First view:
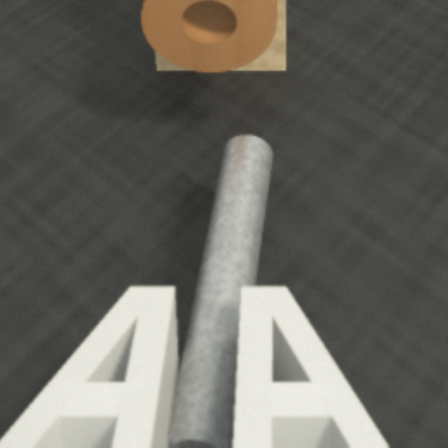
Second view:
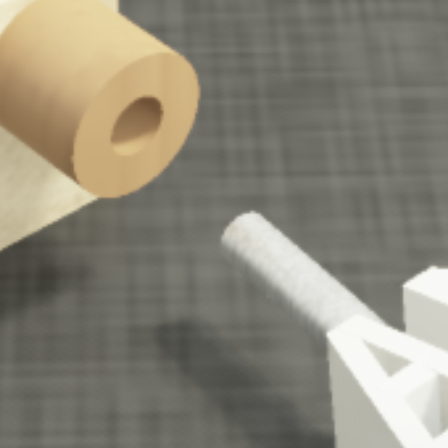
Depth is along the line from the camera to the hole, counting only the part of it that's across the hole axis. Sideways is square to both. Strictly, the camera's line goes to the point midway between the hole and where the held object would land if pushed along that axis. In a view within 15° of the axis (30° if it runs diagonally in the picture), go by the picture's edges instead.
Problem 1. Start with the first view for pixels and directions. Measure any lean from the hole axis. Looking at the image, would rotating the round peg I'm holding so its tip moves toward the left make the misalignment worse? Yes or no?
No
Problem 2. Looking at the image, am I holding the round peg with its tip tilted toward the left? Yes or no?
No
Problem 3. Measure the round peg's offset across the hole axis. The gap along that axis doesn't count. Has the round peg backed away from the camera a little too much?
Yes
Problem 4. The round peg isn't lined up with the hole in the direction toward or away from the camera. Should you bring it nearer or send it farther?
Nearer
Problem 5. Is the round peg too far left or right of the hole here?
right
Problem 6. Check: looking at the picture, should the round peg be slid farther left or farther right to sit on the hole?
Farther left
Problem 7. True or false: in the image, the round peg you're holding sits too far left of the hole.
False
